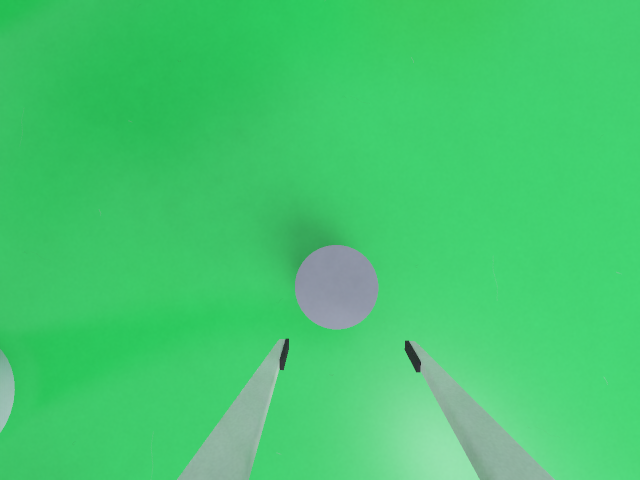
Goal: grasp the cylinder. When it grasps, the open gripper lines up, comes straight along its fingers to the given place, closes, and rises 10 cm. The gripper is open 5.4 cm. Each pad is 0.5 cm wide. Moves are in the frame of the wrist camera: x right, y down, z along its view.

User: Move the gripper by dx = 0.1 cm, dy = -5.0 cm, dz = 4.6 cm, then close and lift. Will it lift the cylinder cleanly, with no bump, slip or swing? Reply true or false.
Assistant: false

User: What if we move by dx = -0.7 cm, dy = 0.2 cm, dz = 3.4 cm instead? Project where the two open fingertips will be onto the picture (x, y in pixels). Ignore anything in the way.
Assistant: (284, 325) and (375, 326)

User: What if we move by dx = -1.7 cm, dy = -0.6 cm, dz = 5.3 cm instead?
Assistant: (272, 303) and (354, 304)

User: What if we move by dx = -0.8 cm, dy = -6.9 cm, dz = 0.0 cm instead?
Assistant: (272, 197) and (387, 197)

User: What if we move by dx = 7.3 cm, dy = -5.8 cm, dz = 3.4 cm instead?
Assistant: (418, 224) and (510, 225)

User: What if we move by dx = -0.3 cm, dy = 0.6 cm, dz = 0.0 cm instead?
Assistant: (282, 356) and (398, 358)

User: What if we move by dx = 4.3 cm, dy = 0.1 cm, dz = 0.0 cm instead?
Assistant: (380, 344) and (496, 346)

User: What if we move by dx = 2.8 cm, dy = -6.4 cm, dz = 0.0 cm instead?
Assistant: (349, 206) and (465, 207)

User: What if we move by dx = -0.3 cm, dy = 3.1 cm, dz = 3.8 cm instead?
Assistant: (291, 370) and (380, 372)
